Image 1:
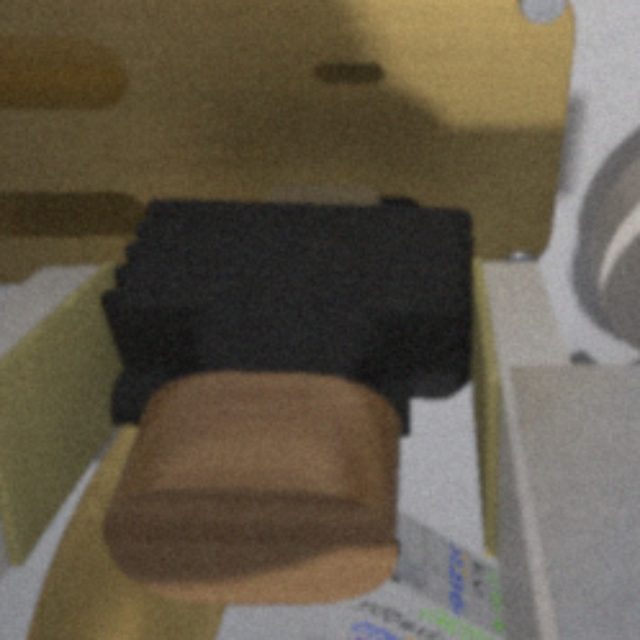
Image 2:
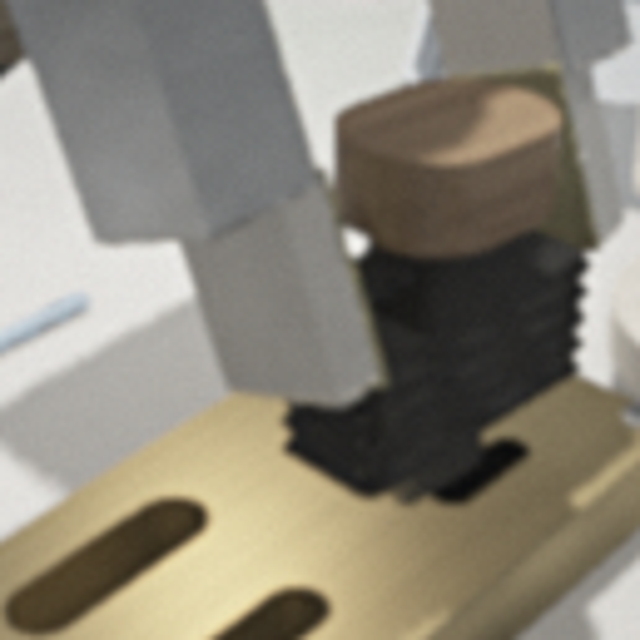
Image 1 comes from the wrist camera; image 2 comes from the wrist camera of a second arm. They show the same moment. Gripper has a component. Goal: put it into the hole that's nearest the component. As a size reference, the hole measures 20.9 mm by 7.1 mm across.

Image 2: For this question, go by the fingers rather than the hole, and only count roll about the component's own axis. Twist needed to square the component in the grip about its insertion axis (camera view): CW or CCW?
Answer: CCW

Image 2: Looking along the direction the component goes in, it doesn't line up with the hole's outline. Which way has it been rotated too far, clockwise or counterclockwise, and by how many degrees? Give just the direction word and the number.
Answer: clockwise 3

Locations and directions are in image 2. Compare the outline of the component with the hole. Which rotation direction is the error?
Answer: Clockwise

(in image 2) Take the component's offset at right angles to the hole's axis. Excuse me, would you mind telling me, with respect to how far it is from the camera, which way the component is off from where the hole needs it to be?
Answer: Too near the camera

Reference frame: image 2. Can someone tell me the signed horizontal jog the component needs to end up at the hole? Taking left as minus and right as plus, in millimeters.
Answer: +6.5 mm
